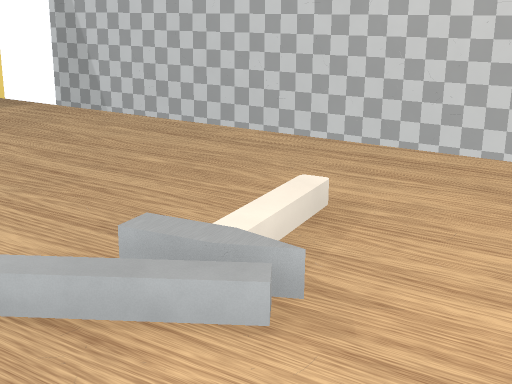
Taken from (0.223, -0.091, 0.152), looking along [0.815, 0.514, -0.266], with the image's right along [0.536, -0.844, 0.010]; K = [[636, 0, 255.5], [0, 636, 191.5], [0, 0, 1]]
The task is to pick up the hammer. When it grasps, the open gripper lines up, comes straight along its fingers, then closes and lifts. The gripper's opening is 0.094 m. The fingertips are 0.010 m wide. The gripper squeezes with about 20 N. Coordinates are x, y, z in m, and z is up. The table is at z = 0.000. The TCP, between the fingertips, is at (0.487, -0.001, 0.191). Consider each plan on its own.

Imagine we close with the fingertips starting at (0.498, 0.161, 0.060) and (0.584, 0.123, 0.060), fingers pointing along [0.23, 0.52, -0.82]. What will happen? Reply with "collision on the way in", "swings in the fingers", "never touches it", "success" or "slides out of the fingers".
never touches it

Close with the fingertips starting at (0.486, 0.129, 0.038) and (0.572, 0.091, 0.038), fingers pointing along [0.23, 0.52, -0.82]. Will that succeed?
No
